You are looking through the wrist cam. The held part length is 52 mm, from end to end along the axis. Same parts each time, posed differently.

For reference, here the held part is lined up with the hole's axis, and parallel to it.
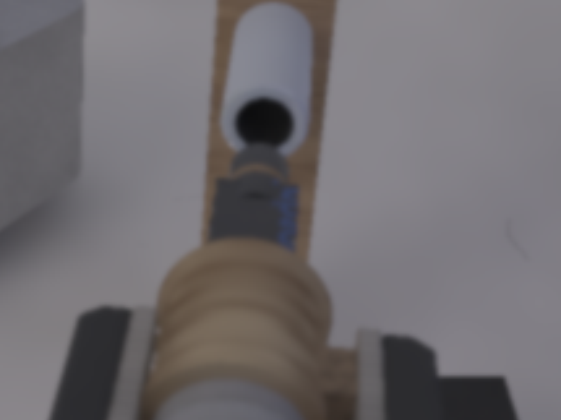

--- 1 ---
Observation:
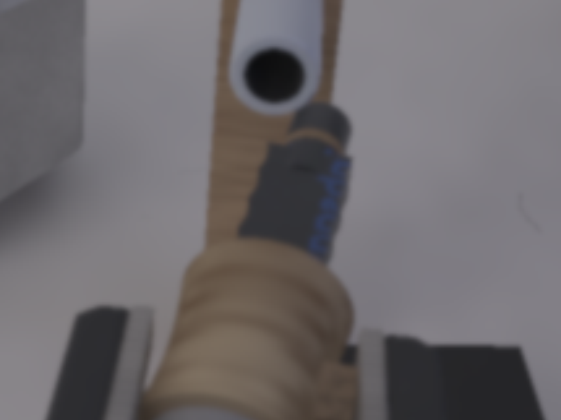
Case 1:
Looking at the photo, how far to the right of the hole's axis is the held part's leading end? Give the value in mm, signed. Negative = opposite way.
5.0
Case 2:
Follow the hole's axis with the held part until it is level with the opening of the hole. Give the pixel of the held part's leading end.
(323, 89)

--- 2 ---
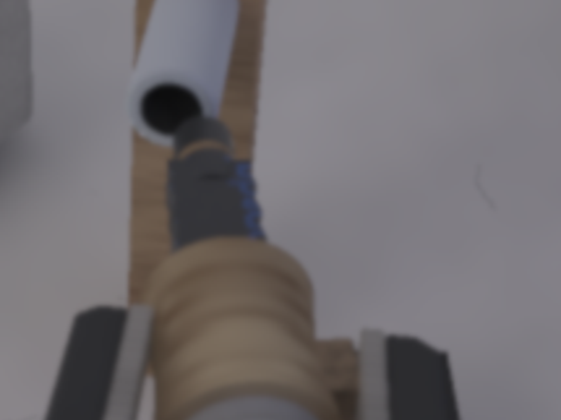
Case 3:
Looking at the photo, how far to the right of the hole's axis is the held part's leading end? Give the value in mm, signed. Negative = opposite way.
3.7
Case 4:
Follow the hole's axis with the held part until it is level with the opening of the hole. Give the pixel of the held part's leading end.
(204, 131)
